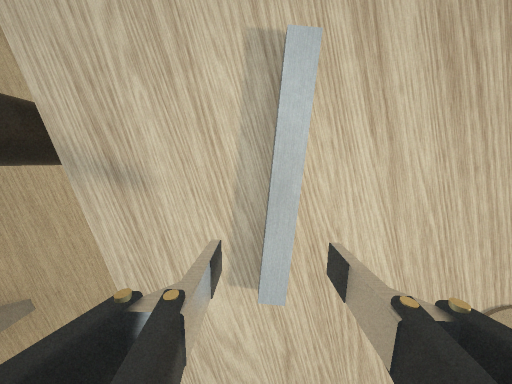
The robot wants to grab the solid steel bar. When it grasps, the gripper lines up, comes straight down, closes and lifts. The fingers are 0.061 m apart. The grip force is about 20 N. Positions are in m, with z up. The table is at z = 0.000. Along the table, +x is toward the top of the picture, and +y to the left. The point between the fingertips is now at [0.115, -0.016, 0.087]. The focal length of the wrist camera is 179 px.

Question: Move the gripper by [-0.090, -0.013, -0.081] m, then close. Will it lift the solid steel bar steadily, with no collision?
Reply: No.
